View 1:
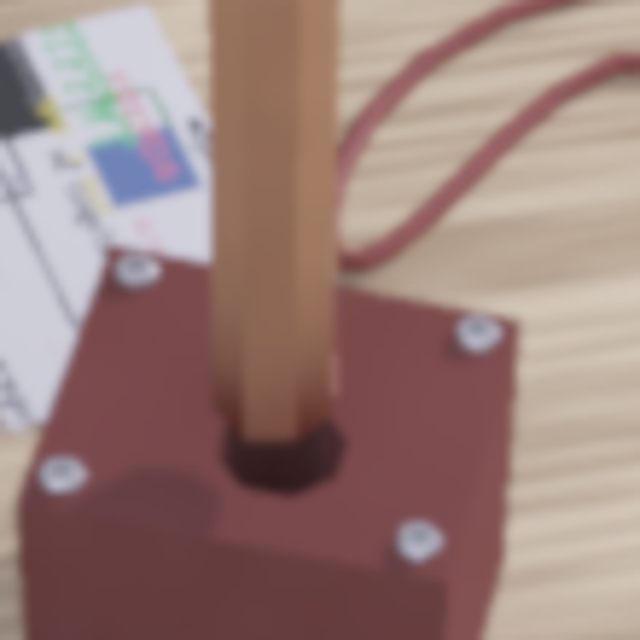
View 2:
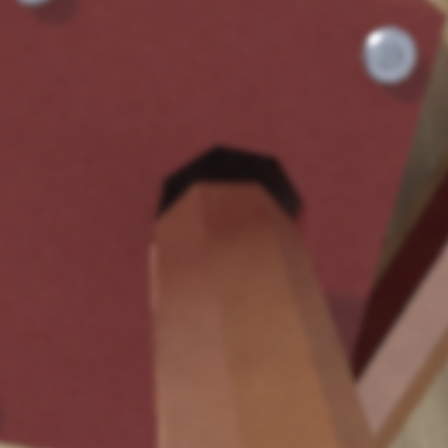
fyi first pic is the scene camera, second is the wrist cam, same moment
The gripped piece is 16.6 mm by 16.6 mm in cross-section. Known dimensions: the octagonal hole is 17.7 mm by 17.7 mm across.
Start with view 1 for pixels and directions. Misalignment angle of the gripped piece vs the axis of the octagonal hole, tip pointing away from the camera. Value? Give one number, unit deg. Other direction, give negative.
0
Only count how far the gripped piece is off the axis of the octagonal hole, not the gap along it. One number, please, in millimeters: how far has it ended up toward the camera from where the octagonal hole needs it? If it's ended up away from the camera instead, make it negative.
-1.1 mm
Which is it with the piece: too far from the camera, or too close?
Too far from the camera, 1.1 mm.
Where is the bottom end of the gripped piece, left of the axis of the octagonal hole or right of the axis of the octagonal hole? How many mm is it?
left, 1.2 mm
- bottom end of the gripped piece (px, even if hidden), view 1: (273, 399)
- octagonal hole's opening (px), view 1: (281, 447)
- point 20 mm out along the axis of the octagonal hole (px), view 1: (282, 351)
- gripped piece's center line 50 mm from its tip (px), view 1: (274, 140)
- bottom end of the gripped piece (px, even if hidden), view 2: (224, 254)
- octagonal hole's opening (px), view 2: (229, 223)
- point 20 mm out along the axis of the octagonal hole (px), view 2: (239, 272)
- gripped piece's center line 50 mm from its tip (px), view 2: (255, 417)
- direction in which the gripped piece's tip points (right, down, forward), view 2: [-0.02, -0.48, 0.88]
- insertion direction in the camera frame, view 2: [-0.02, -0.48, 0.88]
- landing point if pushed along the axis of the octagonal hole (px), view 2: (220, 233)
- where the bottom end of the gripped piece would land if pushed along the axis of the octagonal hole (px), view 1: (273, 442)
